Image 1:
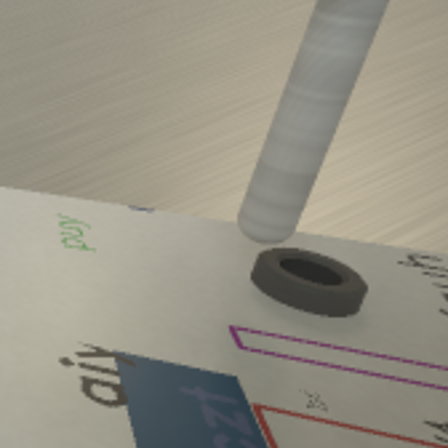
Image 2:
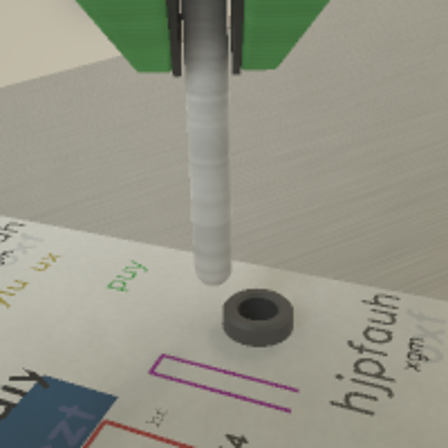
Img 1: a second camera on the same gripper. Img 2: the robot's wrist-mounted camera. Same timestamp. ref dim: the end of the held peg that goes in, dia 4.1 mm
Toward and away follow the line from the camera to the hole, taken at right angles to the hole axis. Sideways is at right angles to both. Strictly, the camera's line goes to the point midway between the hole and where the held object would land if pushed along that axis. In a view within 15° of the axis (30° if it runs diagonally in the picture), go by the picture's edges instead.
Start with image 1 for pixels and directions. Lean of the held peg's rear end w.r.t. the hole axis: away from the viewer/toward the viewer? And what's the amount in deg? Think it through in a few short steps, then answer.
Tip at (258, 240)
20 mm back along its center line: (339, 32)
If it were straight, that would be at (336, 30)
The difference has a component of 1.7 px toward the viewer
At about 3.16 px/mm, that's 1.7 / 3.16 = 0.5 mm
Its rear end leans asin(0.5 / 20) = 1° that way, so its tip points away from the viewer
Final answer: toward, 1 deg
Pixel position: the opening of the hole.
(312, 268)
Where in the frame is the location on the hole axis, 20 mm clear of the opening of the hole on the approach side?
(396, 62)
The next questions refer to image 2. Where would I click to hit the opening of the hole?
(257, 306)
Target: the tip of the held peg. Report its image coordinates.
(213, 282)
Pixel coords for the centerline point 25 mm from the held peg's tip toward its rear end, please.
(206, 56)
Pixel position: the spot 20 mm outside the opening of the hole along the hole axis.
(259, 133)
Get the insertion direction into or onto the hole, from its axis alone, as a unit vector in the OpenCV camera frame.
[0.03, 0.91, 0.40]
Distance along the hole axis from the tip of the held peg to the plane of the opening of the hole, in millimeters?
2.5 mm
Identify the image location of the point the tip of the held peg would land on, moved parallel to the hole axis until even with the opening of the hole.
(214, 301)
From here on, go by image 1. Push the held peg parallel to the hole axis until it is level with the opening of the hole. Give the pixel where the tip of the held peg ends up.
(250, 262)
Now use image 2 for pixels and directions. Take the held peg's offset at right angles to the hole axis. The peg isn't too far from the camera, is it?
Yes, it is.
